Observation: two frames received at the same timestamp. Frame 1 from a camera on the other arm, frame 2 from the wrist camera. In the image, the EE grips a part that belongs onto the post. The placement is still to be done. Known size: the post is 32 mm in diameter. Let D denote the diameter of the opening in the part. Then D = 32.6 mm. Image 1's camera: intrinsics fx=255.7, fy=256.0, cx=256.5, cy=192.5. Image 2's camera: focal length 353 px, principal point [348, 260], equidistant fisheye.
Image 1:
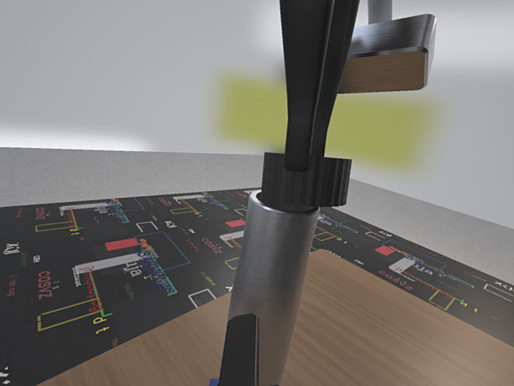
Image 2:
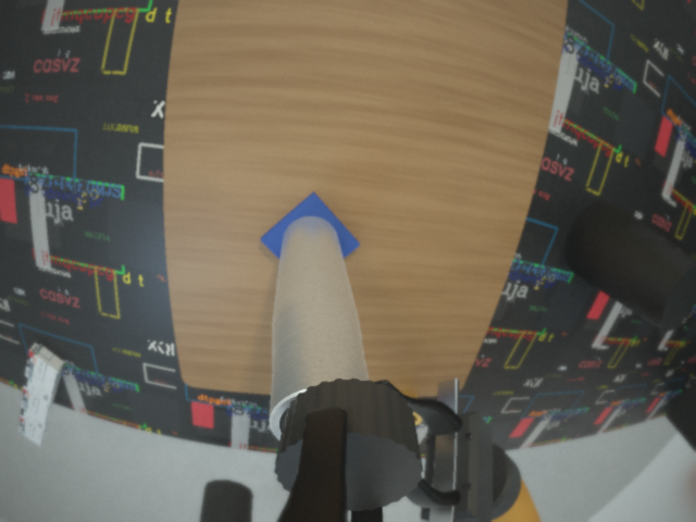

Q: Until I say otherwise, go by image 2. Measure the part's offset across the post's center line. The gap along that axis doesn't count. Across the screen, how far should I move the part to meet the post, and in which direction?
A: 7.2 mm to the left

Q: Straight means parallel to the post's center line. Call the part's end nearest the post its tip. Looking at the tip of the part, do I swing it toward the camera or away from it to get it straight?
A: Toward

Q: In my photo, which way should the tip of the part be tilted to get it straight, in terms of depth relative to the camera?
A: Toward the camera

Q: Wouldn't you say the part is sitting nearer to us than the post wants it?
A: Yes

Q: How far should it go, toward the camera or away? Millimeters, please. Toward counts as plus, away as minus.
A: -2.1 mm

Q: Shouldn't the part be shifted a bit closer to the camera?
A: No

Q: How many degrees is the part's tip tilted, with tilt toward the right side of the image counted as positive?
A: 7.7°

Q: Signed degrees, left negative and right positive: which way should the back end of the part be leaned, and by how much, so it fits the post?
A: +7.7°

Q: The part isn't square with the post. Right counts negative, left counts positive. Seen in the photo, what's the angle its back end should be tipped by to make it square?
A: -7.7°
